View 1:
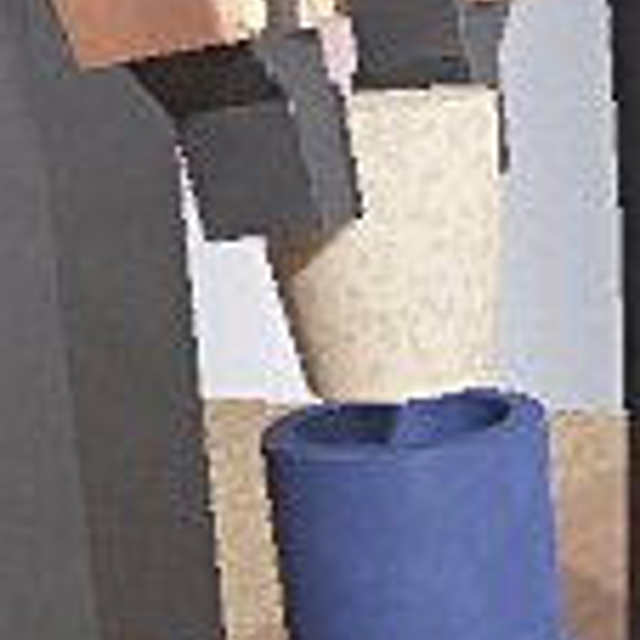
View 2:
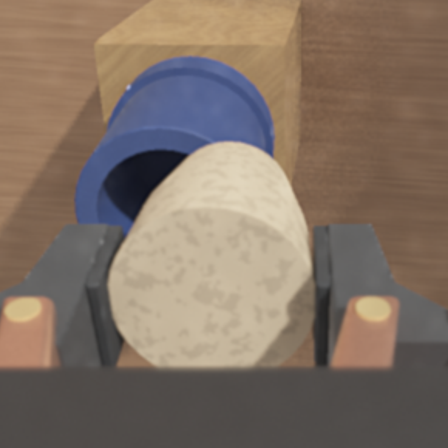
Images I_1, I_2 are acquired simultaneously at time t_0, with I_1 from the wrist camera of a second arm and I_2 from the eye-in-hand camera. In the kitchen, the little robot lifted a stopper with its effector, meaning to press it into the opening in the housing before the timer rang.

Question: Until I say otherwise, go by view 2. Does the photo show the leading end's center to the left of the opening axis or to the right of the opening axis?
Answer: right

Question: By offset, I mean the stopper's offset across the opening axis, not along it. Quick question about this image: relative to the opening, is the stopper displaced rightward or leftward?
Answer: It's displaced rightward.

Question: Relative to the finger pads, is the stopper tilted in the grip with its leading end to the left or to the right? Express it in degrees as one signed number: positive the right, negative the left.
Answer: 0

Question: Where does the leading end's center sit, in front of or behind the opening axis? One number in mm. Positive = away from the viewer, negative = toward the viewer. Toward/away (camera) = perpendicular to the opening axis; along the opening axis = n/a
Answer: -12.6
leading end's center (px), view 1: [398, 380]
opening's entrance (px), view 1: [402, 418]
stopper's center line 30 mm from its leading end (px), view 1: [374, 162]
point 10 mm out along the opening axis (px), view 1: [395, 351]
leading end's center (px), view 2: [231, 198]
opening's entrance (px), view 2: [167, 215]
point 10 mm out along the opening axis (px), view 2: [160, 236]
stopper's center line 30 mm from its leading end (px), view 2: [217, 274]
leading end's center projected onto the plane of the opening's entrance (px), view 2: [234, 180]
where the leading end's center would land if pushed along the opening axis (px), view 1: [405, 447]

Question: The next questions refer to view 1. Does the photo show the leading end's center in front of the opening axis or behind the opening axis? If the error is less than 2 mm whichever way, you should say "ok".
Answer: in front

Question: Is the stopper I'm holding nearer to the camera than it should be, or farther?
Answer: It's nearer than it should be.
